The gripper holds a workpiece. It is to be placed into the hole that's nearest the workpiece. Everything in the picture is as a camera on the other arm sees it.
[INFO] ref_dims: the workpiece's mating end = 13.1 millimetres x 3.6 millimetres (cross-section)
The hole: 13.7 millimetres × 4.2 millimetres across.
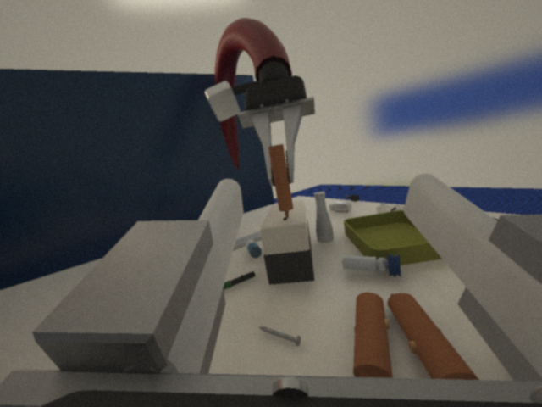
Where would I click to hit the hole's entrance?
[285, 218]
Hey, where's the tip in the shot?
[287, 217]
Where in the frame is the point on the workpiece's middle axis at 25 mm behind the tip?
[284, 196]
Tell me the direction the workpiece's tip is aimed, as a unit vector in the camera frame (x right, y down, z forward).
[0.17, 0.96, 0.21]
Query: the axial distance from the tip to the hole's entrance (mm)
2.0
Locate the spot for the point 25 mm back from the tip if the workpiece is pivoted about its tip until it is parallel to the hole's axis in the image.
[284, 196]
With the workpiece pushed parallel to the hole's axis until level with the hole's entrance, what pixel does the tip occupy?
[287, 218]
